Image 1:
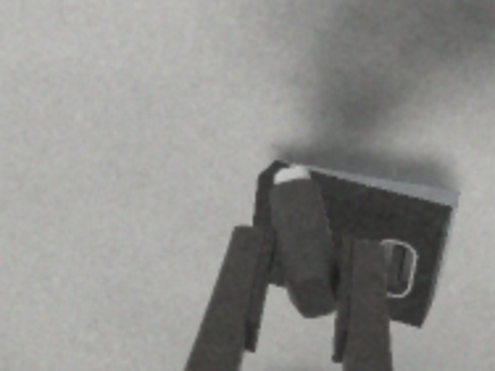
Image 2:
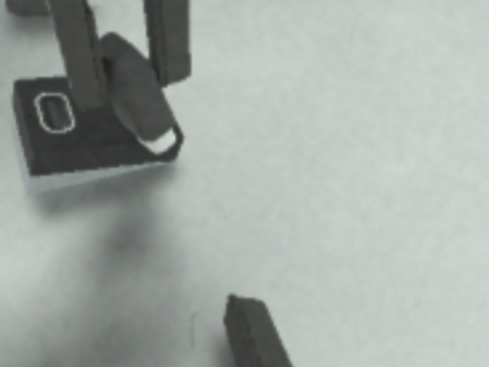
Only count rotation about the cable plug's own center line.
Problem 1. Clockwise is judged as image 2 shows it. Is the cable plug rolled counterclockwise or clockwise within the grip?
Counterclockwise
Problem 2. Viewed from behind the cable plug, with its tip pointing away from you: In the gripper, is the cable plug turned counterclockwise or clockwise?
Counterclockwise
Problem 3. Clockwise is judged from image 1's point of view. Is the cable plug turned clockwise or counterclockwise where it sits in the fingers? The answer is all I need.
Counterclockwise
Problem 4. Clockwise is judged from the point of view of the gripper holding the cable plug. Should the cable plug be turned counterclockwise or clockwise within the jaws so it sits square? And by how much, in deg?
16.6° clockwise
